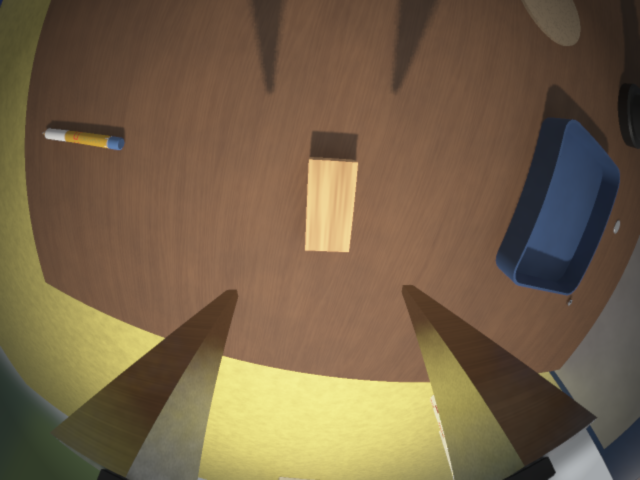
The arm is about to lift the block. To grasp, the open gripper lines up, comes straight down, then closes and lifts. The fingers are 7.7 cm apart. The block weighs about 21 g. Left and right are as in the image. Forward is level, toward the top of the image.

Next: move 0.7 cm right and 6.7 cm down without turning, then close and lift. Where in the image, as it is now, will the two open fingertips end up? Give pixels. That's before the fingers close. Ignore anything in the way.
(273, 237) and (384, 234)

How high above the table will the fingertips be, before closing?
2.2 cm

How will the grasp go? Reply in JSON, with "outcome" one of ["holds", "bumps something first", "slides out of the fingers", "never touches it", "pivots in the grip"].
{"outcome": "never touches it"}

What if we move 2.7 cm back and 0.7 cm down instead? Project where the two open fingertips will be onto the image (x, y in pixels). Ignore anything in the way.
(249, 325) and (390, 321)

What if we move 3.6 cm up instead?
(214, 348) and (427, 342)

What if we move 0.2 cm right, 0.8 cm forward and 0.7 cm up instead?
(235, 287) and (414, 282)

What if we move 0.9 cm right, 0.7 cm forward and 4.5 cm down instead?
(270, 240) and (397, 236)

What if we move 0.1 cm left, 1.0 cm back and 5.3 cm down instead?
(258, 258) and (374, 255)

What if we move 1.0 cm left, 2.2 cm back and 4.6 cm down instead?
(245, 279) and (362, 277)

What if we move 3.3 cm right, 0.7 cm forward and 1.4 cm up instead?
(306, 300) and (478, 288)

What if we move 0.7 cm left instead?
(224, 292) and (388, 289)
